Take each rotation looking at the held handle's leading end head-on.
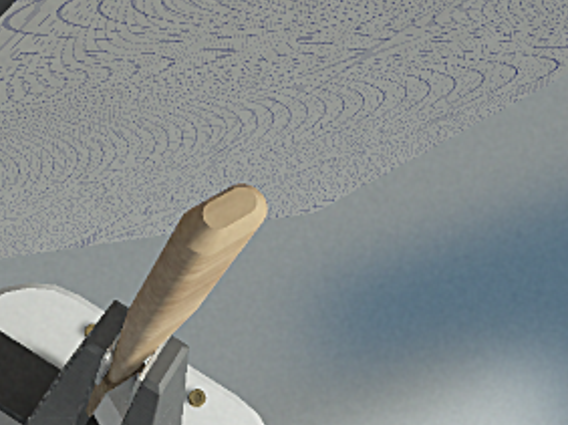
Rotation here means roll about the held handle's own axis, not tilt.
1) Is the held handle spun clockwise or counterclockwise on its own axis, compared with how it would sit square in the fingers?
clockwise
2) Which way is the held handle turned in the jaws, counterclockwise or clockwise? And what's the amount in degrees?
clockwise, 25.2°
